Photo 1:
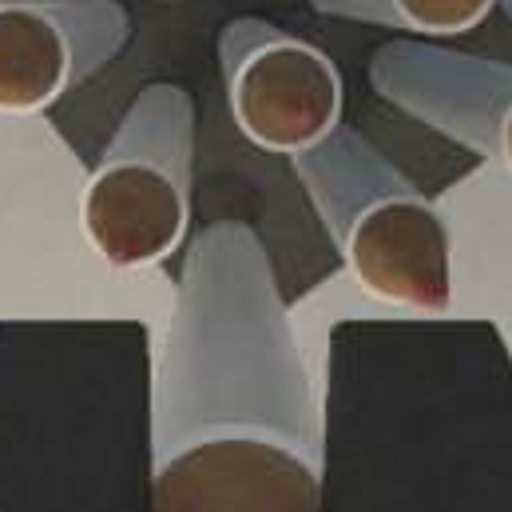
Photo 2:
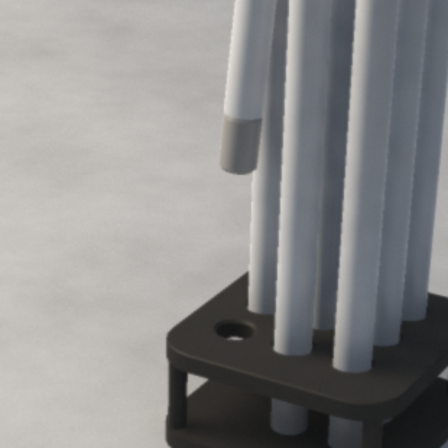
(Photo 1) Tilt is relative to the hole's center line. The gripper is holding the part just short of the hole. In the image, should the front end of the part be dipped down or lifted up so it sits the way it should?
up
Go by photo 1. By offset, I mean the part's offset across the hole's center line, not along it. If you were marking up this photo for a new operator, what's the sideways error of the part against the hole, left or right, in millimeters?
Left, 1.0 mm
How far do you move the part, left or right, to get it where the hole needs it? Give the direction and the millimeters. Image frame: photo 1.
1.0 mm right
